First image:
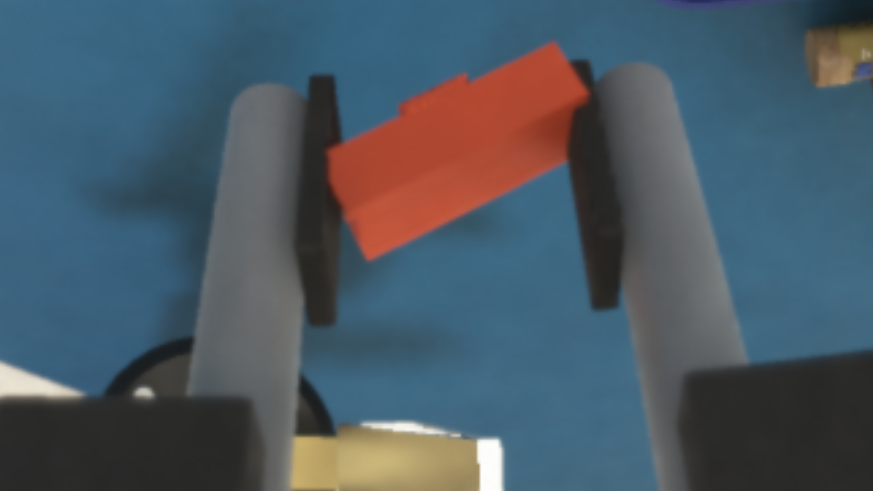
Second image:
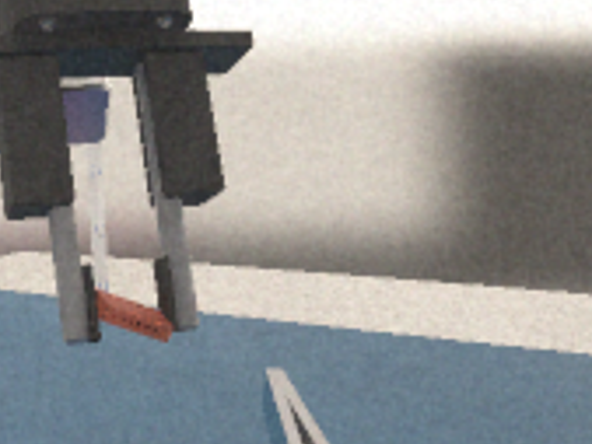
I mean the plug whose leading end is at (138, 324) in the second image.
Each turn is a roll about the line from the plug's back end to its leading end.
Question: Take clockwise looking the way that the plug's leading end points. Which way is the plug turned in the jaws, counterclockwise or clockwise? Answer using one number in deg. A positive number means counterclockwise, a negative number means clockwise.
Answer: +25
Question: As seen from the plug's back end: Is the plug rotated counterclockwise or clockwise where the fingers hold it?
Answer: counterclockwise
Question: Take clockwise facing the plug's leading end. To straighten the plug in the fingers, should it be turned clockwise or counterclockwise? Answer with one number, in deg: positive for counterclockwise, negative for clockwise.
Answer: +25
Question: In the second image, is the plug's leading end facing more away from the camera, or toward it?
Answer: toward
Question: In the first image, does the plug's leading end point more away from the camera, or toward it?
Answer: away
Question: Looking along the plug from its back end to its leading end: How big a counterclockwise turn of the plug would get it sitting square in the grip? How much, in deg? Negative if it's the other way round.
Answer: -25
